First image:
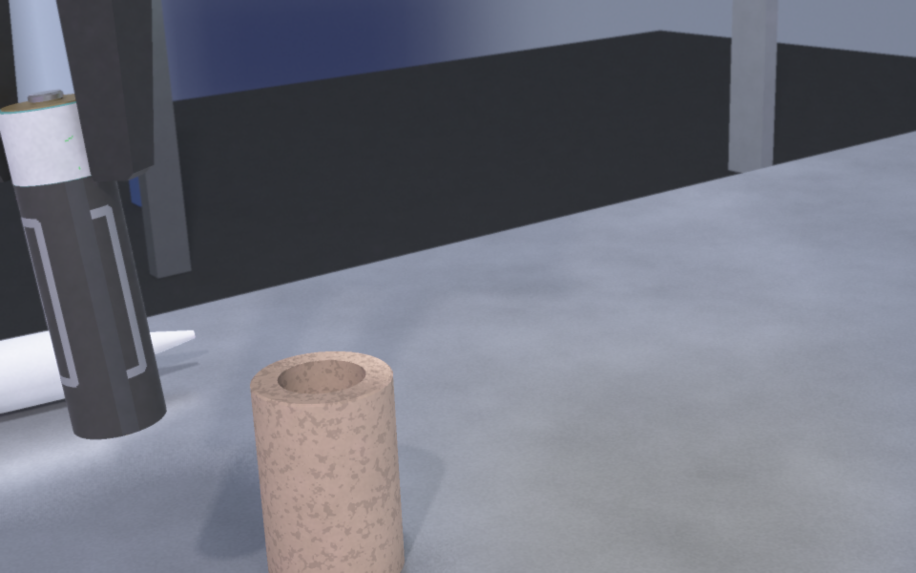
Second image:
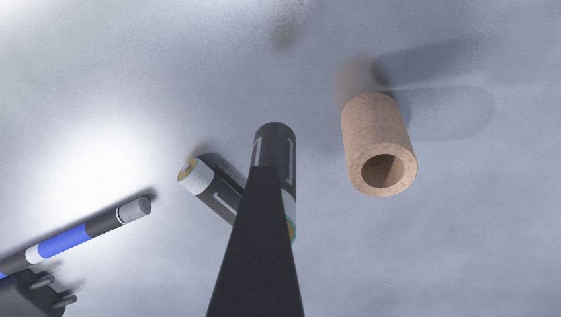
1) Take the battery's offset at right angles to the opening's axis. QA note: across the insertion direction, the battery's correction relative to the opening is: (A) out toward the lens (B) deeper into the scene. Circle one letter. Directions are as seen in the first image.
B
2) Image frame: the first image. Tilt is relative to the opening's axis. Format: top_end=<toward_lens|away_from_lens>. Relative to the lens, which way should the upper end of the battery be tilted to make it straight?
top_end=toward_lens
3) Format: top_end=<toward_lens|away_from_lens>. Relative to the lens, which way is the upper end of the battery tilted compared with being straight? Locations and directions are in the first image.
top_end=away_from_lens
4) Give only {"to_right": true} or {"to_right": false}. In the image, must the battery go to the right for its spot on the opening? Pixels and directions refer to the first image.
{"to_right": true}
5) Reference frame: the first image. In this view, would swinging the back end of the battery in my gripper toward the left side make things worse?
Yes
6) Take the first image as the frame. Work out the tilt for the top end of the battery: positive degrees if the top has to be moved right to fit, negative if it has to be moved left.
+5°
